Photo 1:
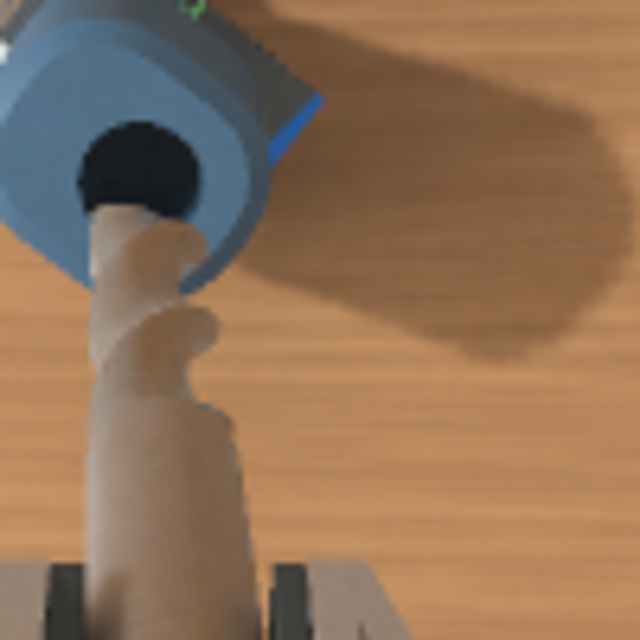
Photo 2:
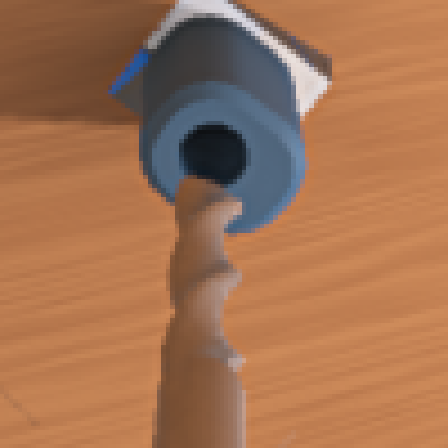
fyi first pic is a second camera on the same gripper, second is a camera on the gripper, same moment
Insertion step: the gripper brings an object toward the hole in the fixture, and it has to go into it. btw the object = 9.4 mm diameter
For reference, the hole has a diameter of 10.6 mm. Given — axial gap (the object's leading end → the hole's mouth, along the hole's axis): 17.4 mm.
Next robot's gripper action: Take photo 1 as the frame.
Tilt the object's tail end 3° toward the top of the picture, pivoting on its leading end. Shift the object 0.8 mm to the left and 1.3 mm toward the top of the picture. Then guide it straight in.
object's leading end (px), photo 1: (148, 238)
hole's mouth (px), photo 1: (140, 183)
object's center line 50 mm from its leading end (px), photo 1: (160, 428)
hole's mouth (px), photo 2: (213, 156)
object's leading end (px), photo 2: (209, 196)
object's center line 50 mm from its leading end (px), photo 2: (202, 358)
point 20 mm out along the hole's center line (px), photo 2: (215, 213)
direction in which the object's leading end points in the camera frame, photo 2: [-0.04, -0.52, 0.85]
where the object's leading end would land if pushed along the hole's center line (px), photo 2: (207, 148)
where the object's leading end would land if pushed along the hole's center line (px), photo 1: (150, 198)
